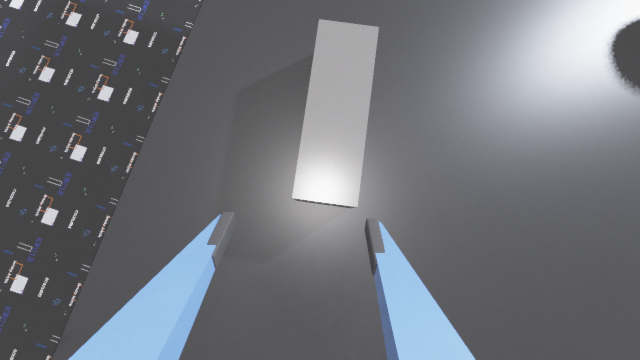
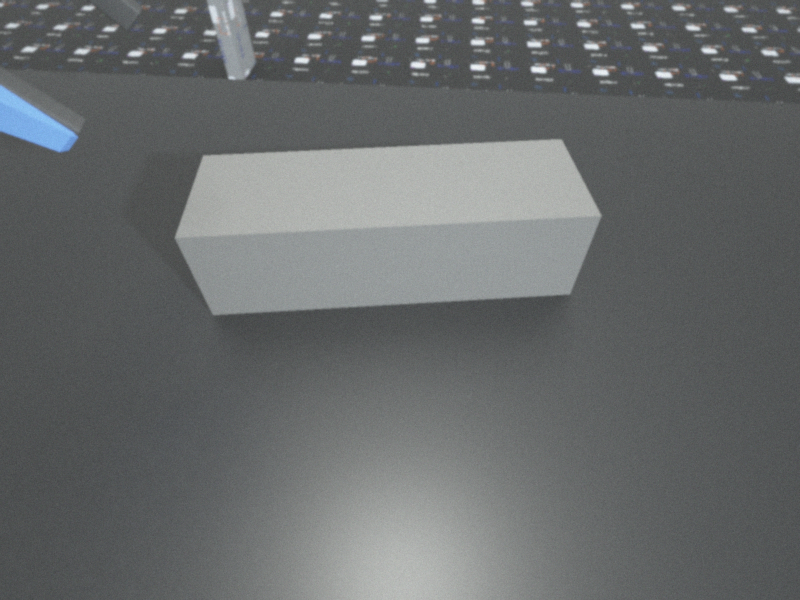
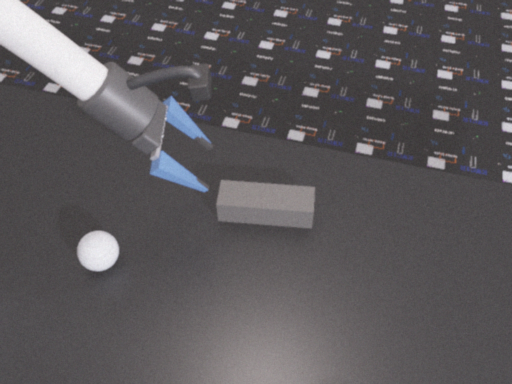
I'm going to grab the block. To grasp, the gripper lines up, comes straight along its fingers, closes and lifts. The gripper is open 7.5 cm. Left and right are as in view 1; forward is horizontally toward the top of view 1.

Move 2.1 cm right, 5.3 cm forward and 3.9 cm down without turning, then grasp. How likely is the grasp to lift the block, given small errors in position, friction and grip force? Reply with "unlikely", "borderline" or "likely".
borderline

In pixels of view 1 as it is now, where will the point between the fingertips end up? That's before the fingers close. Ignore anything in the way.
[332, 148]

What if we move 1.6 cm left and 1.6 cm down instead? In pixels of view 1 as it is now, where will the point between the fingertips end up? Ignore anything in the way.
[277, 219]

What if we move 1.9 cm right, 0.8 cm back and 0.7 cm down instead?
[332, 234]
